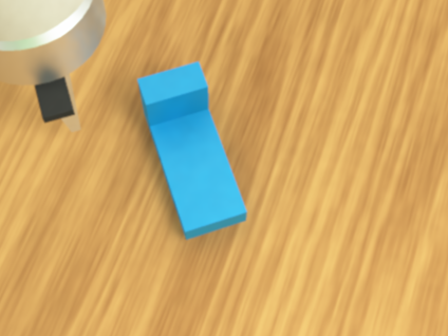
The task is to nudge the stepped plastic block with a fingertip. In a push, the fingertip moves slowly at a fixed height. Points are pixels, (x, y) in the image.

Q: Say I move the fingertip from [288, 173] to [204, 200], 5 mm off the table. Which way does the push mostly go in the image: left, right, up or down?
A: left

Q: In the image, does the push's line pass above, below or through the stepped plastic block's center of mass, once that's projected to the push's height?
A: Below it

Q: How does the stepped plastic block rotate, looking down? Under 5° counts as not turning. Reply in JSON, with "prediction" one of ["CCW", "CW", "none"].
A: {"prediction": "CW"}
